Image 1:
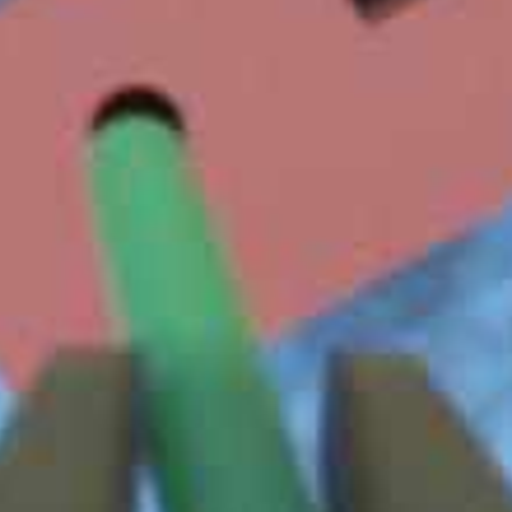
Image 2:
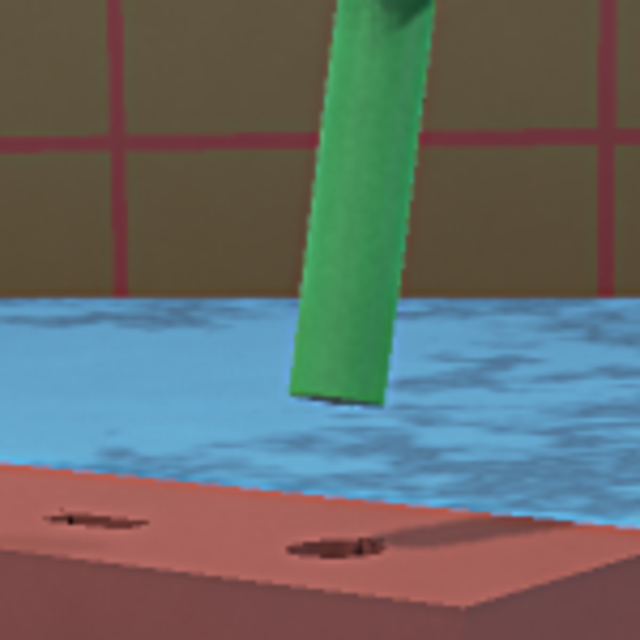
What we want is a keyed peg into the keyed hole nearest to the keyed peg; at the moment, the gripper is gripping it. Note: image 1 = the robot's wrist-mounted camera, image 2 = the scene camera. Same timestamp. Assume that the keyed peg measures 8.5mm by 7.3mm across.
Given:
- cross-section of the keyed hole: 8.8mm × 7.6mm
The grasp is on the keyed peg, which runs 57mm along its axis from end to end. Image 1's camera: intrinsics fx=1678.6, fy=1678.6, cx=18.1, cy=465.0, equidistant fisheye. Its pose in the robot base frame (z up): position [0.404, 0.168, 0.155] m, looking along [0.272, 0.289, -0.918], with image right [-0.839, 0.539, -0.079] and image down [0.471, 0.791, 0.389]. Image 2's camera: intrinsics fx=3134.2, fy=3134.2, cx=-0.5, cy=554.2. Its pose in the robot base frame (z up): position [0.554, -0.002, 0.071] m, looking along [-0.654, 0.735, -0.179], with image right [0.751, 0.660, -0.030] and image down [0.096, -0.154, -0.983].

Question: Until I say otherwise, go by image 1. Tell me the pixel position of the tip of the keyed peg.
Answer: [135, 166]
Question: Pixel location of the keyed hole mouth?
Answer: [137, 132]
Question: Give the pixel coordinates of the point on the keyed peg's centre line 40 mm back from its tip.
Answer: [227, 498]
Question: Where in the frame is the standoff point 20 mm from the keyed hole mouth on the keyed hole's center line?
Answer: [134, 194]
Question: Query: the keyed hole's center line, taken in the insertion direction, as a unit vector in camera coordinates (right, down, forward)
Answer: [0.08, -0.39, 0.92]
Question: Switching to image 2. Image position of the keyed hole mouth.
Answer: [336, 549]
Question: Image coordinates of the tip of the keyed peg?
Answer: [336, 400]
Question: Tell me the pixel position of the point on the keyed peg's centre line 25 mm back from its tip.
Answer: [377, 69]
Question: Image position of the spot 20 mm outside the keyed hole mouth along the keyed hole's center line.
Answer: [333, 284]
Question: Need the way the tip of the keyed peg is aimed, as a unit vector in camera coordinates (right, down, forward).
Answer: [-0.13, 0.99, -0.01]
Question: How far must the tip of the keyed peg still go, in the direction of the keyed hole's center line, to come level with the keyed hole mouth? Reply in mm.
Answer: 11.3 mm
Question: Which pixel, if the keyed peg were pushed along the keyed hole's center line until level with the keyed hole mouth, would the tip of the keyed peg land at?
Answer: [337, 549]
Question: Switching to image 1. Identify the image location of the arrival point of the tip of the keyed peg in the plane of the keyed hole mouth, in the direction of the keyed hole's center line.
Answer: [136, 134]
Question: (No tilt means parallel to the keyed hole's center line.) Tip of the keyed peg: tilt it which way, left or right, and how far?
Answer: 7.7° to the right
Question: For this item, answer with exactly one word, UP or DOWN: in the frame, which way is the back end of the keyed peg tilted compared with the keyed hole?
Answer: DOWN
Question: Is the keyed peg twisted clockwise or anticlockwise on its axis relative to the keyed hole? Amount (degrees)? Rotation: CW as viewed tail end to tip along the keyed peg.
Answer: Anticlockwise, 30.6 deg
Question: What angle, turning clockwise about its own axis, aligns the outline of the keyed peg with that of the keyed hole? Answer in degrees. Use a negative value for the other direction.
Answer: 30.6
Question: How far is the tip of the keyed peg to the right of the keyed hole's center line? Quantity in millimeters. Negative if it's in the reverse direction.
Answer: -0.1
